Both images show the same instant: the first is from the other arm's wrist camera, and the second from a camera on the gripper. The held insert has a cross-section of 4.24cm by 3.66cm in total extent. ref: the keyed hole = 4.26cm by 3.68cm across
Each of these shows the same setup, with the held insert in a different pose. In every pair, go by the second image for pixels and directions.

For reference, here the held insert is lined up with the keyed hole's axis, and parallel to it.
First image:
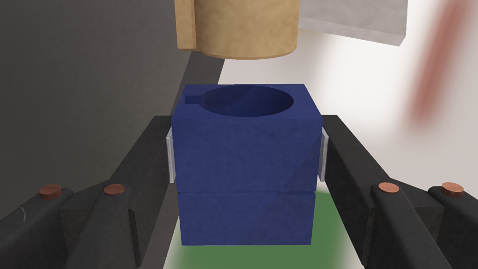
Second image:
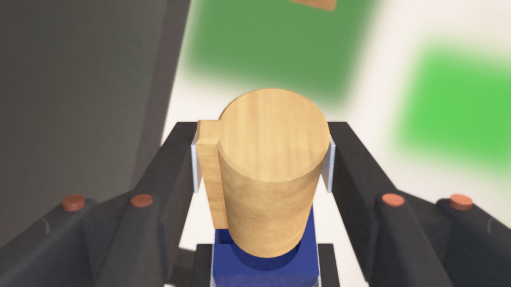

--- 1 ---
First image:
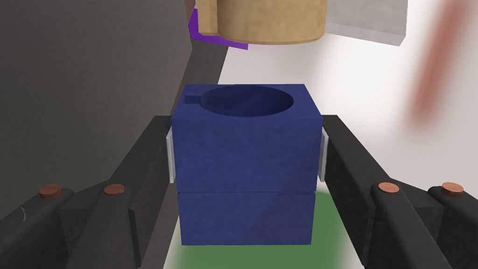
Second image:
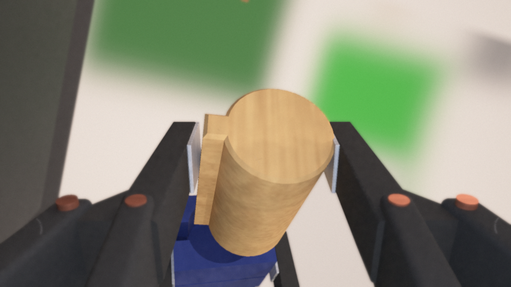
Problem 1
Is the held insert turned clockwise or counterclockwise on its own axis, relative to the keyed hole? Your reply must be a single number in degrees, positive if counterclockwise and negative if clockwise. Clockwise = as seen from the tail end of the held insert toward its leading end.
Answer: -8
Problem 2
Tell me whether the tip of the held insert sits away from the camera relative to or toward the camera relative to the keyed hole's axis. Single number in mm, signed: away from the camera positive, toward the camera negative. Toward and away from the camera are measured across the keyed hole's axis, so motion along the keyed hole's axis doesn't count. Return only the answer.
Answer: -2
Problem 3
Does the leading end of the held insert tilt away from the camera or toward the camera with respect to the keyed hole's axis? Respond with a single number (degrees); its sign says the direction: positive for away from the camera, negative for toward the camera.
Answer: 0
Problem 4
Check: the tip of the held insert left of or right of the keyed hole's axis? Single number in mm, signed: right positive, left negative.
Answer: 10
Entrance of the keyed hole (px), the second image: (223, 228)
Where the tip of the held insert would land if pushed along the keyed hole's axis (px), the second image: (239, 236)

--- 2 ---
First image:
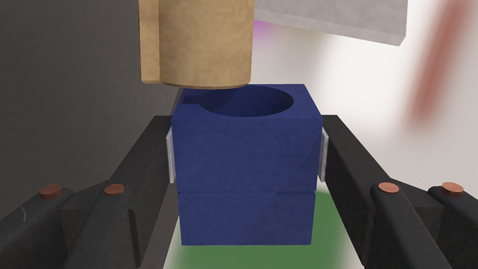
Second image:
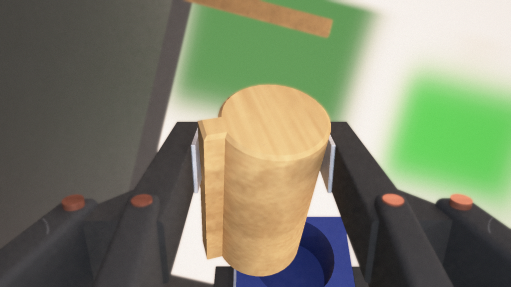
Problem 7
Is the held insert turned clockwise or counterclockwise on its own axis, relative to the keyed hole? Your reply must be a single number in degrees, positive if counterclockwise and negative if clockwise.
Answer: 16
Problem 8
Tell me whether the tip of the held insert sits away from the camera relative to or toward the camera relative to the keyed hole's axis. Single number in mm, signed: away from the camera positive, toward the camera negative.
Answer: 2
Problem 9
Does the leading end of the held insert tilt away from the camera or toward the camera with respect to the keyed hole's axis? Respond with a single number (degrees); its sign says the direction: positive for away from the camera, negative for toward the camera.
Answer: -8
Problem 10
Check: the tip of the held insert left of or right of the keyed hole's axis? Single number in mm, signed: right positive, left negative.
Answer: -17
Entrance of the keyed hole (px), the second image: (293, 256)
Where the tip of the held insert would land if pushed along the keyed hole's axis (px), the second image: (257, 244)
